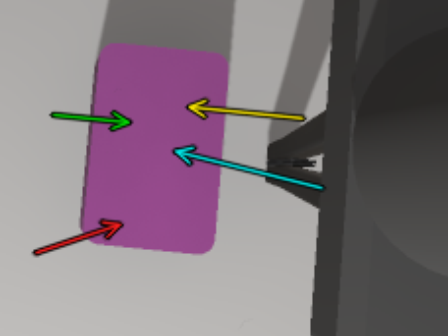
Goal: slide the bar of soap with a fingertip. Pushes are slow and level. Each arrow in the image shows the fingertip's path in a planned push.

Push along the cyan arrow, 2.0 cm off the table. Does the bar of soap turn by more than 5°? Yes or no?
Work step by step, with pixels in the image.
The push goes from (322, 188) to (176, 151).
In the image, it goes mostly left.
The center of mass is at (151, 148).
The push's line passes through the center of mass.
Pushing left, through the center of mass, slides it with almost no turn.
Answer: No
